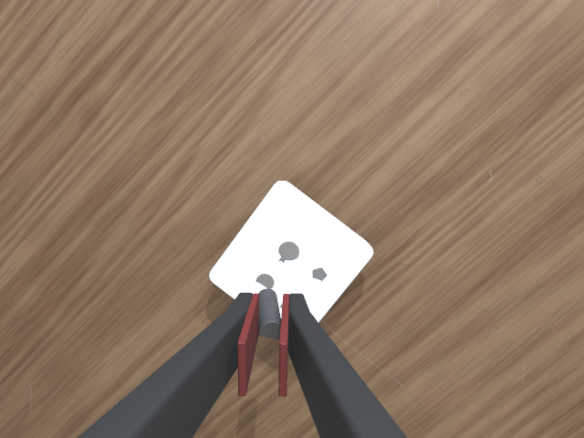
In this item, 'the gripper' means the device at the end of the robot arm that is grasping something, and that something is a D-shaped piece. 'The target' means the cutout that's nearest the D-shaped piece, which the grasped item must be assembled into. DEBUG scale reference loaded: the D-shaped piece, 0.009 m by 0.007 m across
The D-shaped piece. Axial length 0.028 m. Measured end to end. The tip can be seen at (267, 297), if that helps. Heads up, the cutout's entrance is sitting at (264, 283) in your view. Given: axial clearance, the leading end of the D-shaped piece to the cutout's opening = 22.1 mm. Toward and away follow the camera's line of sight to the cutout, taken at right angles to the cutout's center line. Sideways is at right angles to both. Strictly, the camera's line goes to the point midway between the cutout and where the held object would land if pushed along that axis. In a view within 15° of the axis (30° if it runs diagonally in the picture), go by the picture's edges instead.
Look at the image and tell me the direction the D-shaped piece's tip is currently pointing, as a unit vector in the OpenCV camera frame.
[-0.13, -0.26, 0.96]
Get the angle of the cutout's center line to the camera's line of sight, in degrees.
19°
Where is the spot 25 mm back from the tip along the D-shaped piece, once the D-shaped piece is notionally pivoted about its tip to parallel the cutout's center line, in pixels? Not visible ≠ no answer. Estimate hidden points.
(256, 318)
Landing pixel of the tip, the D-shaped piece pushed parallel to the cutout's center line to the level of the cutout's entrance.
(273, 283)
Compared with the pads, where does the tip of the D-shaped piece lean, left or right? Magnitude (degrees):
Left, 8°
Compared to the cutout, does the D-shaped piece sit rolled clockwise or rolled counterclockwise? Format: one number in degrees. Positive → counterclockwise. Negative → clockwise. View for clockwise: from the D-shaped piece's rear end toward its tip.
+18
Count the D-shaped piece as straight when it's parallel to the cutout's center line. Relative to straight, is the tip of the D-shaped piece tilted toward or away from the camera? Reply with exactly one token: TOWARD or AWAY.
TOWARD
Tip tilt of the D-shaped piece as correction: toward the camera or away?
As correction, the tip should be tilted 3° away from the camera.
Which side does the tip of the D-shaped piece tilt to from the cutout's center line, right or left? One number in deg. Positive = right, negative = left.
-15
